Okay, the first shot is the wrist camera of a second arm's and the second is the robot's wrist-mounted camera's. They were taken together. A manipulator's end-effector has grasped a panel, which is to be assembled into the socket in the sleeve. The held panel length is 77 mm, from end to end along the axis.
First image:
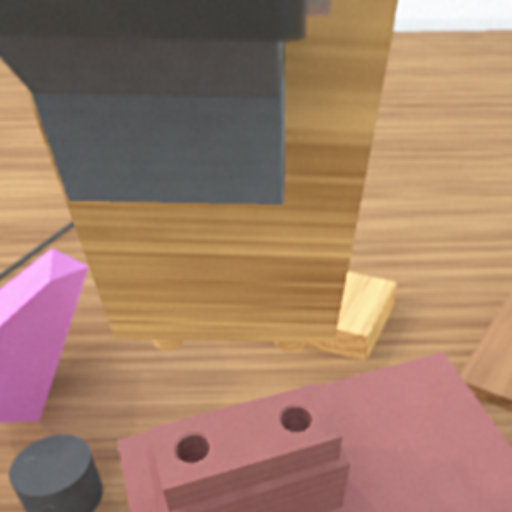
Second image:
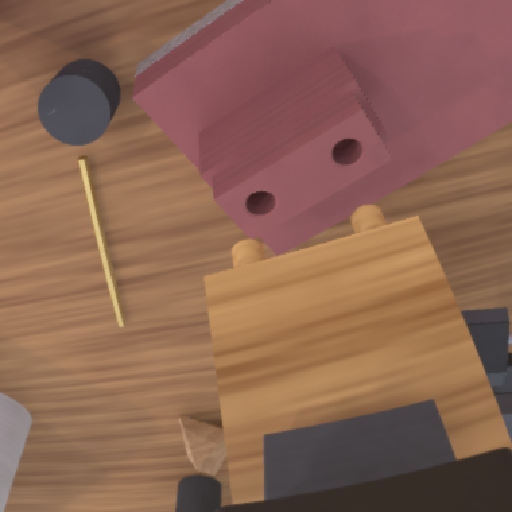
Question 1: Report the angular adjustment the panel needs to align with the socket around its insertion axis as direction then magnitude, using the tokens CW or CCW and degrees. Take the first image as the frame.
CCW 19
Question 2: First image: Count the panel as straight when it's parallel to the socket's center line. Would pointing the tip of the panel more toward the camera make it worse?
No
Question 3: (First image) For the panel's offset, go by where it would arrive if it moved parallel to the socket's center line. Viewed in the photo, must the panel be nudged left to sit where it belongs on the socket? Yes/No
No
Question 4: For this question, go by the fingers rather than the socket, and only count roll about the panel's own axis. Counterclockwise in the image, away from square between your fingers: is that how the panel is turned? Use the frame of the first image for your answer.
Yes
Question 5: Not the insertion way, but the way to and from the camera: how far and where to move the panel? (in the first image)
5.8 mm closer to the camera
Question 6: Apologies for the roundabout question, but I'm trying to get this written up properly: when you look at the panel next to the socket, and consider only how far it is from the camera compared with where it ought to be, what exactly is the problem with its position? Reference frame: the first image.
It's too far from the camera
